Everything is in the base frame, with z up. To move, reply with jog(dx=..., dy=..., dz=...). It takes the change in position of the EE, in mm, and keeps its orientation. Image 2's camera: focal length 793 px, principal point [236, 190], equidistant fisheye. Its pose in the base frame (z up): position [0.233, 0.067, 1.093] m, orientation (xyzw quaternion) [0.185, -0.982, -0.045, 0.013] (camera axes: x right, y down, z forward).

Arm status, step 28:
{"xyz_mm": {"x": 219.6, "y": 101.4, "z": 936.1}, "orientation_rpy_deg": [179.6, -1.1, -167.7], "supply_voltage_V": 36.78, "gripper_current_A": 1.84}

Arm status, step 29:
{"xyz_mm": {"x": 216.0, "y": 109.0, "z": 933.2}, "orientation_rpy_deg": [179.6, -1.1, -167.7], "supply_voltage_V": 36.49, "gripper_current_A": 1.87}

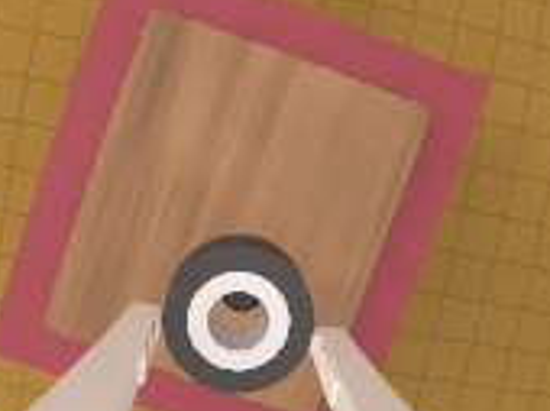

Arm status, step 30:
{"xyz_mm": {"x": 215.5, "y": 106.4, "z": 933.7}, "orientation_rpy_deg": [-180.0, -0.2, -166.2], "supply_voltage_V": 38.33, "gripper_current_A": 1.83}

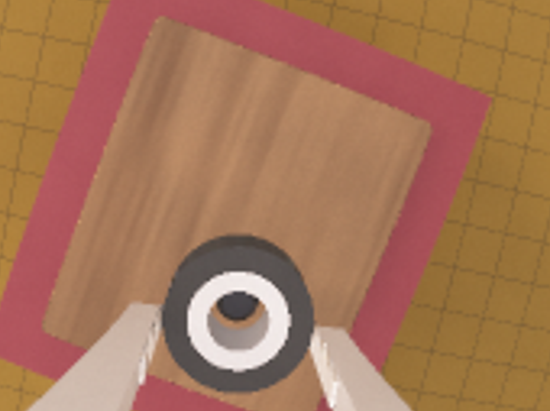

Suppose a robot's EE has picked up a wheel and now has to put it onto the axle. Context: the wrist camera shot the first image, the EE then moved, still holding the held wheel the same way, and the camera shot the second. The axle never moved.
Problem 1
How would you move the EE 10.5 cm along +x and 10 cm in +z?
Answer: jog(dx=105.0, dy=0.0, dz=100.0)
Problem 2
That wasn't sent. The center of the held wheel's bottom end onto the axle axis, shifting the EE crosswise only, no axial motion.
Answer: jog(dx=-0.2, dy=0.5, dz=0.0)
